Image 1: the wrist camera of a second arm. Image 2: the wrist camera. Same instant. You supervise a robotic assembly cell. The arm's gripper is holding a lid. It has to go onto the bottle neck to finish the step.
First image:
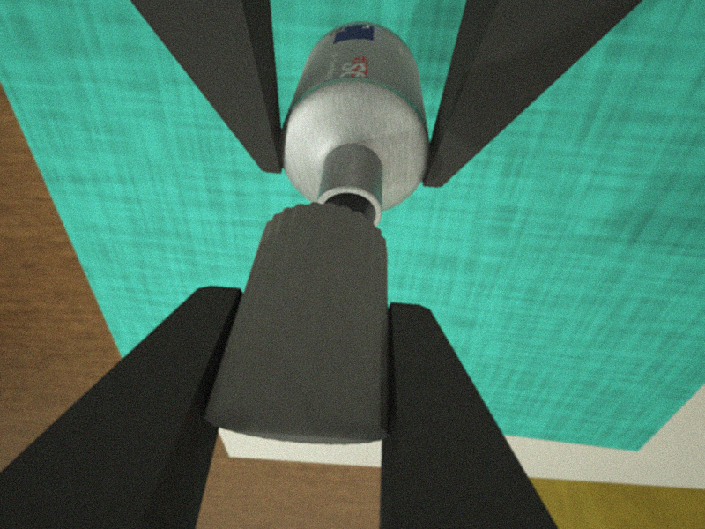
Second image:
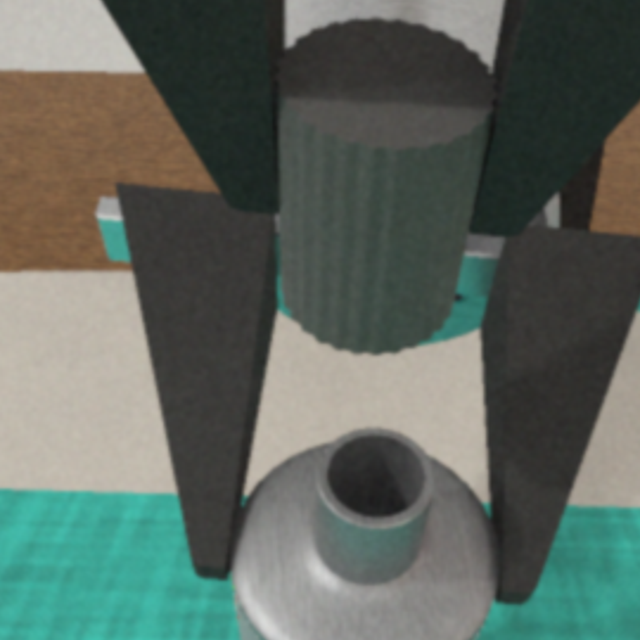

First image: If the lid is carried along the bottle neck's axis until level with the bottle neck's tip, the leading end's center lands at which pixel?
(336, 170)

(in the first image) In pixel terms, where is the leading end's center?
(325, 249)

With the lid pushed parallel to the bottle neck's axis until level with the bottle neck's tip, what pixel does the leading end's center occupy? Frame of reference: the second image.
(358, 400)

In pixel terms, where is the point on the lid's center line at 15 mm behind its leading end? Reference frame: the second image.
(376, 196)

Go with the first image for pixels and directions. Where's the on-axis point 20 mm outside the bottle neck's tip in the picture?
(342, 276)

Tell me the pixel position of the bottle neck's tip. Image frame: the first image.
(348, 214)

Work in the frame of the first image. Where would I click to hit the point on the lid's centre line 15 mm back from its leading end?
(314, 323)

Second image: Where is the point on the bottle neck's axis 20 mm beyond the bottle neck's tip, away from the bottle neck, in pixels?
(387, 389)

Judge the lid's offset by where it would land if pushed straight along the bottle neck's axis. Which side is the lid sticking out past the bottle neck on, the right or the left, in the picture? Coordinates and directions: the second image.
left

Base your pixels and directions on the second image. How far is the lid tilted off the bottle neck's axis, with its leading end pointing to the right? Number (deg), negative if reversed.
0

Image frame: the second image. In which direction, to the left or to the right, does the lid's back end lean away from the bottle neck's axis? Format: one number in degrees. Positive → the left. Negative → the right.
0

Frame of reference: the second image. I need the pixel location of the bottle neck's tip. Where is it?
(376, 475)

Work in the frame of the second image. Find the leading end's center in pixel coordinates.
(368, 289)

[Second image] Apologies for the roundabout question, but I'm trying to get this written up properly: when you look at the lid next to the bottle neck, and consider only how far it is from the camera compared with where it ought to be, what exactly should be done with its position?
Move it closer to the camera

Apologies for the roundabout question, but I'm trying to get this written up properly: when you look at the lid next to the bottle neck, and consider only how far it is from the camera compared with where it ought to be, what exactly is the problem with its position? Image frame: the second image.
It's too far from the camera
